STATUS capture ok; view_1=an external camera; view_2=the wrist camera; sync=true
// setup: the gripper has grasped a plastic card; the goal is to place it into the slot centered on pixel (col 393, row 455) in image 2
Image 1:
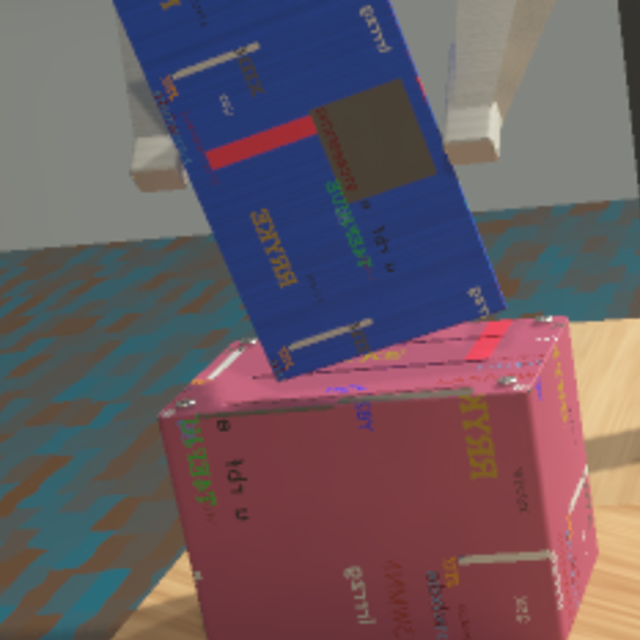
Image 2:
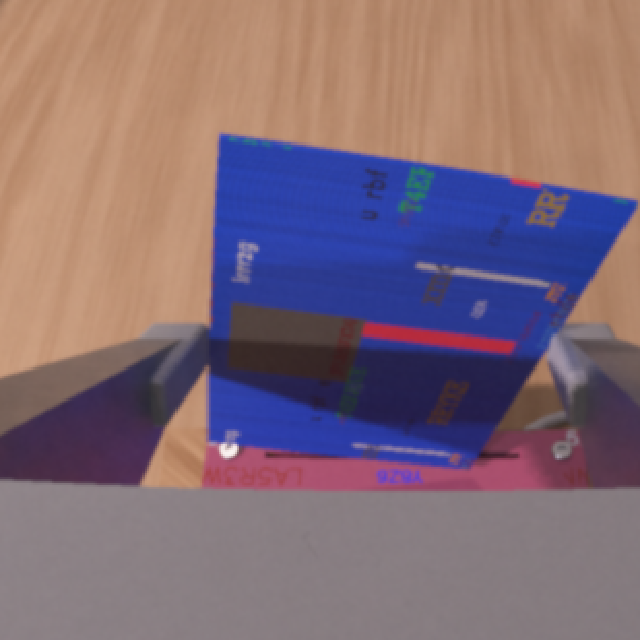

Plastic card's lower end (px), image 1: [390, 346]
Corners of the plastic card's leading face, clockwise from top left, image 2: [214, 439], [462, 465], [462, 469], [213, 443]
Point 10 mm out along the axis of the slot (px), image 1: [338, 350]
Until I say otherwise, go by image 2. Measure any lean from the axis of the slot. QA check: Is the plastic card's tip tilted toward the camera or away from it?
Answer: The tip is tilted 3° away from the camera.
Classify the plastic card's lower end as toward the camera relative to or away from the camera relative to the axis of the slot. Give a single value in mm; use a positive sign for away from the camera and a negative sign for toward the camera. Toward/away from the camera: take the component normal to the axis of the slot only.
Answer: -2.4
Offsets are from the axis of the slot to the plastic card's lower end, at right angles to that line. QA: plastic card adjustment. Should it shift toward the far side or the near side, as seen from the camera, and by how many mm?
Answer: Far side, 2.4 mm
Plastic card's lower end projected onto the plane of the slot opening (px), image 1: [397, 386]
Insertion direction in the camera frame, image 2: [-0.02, 0.55, 0.83]
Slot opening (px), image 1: [346, 395]
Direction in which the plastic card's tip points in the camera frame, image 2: [-0.25, 0.53, 0.81]
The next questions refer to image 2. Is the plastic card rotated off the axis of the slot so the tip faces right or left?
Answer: Left
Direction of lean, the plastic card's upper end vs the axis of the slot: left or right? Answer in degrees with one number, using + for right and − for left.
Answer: 13
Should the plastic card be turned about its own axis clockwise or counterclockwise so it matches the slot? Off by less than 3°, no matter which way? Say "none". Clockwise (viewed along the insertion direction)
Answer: none
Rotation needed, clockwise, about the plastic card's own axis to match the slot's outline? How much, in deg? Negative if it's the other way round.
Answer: 0
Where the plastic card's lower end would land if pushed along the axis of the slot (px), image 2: [343, 473]
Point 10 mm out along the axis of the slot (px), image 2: [390, 434]
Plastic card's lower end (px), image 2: [339, 455]
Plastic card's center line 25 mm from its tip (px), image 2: [358, 398]
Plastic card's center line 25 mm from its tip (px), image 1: [345, 235]
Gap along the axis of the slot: 8.9 mm
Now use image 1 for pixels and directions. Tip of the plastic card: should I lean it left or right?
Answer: Left.
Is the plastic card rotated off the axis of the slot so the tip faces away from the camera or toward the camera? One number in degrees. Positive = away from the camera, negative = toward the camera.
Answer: -4
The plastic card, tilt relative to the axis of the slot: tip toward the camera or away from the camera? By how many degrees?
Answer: 4° toward
